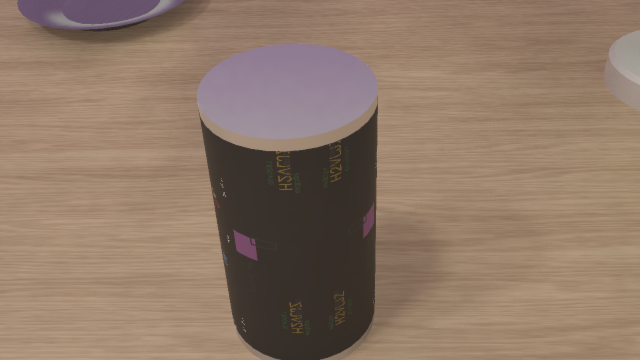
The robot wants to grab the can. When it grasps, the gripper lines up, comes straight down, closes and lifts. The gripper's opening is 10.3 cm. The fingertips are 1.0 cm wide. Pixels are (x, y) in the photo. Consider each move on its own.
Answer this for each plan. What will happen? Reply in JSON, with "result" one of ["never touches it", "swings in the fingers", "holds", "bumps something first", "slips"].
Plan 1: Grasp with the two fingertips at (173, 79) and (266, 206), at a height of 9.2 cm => {"result": "bumps something first"}
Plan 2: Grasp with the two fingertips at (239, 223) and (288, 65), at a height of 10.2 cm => {"result": "holds"}
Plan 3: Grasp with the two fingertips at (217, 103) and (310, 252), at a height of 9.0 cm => {"result": "holds"}
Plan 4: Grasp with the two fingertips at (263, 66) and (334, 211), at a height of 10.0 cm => {"result": "holds"}
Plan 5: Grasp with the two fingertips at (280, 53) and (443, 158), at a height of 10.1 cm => {"result": "slips"}
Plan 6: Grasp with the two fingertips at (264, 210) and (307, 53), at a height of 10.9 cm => {"result": "holds"}
